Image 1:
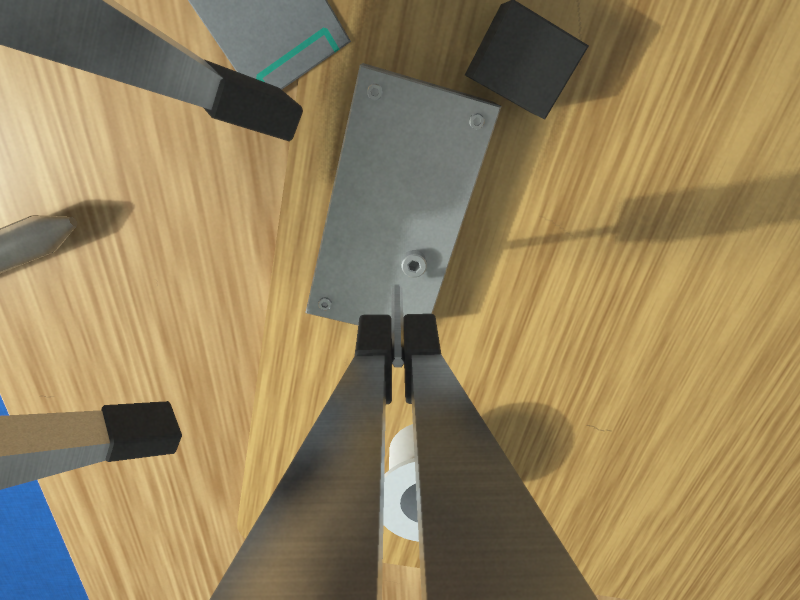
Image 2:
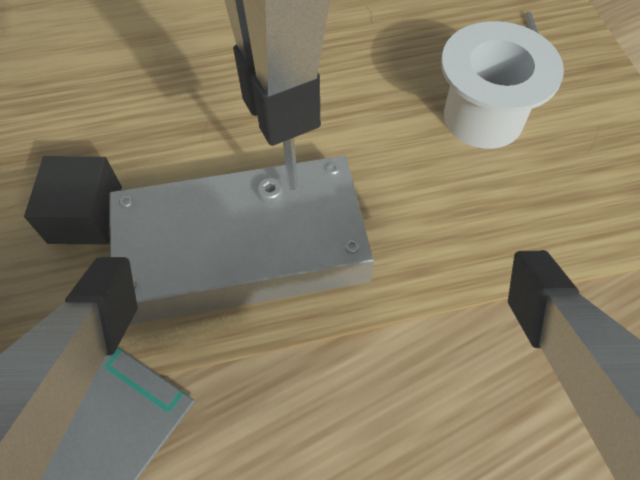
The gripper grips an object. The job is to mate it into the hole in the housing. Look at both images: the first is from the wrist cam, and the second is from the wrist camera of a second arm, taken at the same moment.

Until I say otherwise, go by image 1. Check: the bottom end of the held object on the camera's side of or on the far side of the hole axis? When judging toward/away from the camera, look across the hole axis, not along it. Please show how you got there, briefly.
Image 1: tip at (397, 288), hole at (414, 266)
Image 2: tip at (292, 186), hole at (269, 187)
Let g be the gap along the axis, d the offset away from image 1's camera, and s the offset to the right in image 1
s ≈ -5.5 mm
In image 1 it looks 6.0 mm out along the axis: 0.37 g + 0.93 d + 0.04 s = 6.0
In image 2 it looks -0.7 mm out along the axis: 0.58 g + 0.27 d + 0.77 s = -0.7
Solving: g = 3.7 mm, d = 5.2 mm
Answer: Far side

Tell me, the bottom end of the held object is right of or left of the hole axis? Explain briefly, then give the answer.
Tip at (397, 288), hole at (414, 266)
Gap along the axis ≈ 3.6 mm
Pushed straight in, it lands at (397, 283)
Its miss has a component of 18.0 px left
Scale that way ≈ 3.27 px/mm
Offset = 18.0 / 3.27 = 5.5 mm
Answer: Left
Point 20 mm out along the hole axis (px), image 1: (416, 294)
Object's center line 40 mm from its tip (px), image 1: (398, 358)
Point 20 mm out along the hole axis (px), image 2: (263, 146)
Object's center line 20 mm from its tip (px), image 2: (288, 144)
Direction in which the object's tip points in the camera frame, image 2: [0.00, 0.50, 0.87]
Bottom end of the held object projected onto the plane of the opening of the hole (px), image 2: (293, 193)

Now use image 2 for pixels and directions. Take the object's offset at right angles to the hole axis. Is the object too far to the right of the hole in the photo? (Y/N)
Y
